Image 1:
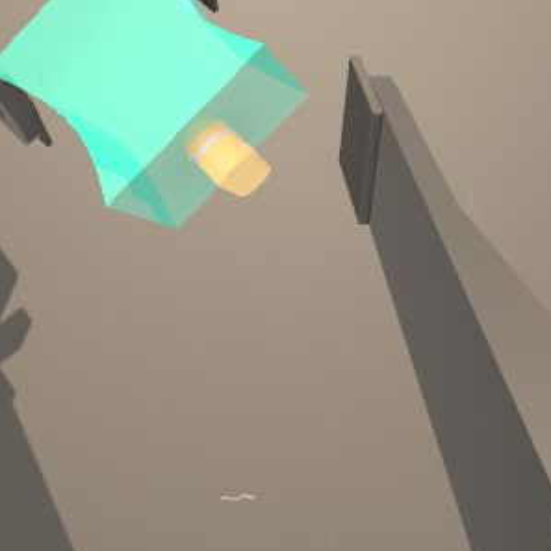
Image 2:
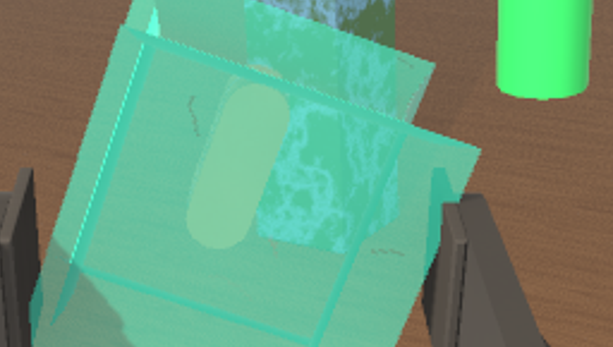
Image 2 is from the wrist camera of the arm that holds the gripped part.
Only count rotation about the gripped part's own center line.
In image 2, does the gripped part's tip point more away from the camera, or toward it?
away
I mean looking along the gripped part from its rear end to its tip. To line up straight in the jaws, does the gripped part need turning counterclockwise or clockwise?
counterclockwise
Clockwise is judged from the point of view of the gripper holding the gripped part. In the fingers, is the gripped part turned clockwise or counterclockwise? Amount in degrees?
clockwise, 19°
